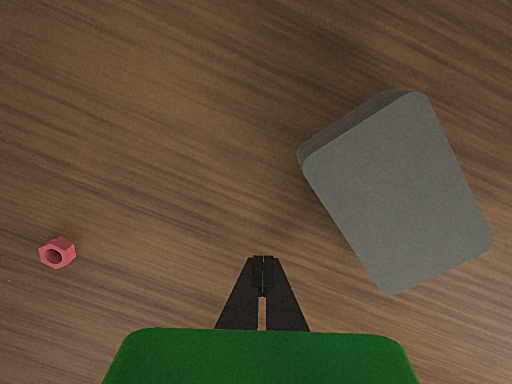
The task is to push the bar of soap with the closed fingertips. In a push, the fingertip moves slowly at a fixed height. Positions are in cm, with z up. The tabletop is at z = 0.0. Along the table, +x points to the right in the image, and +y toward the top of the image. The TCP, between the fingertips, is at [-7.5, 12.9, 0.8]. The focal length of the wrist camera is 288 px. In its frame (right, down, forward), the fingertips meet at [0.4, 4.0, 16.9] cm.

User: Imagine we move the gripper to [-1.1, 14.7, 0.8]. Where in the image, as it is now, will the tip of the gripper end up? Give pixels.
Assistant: [378, 235]

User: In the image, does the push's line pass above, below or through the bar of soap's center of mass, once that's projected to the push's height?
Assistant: Below it

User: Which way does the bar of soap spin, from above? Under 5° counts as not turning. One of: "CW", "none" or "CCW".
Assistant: CCW
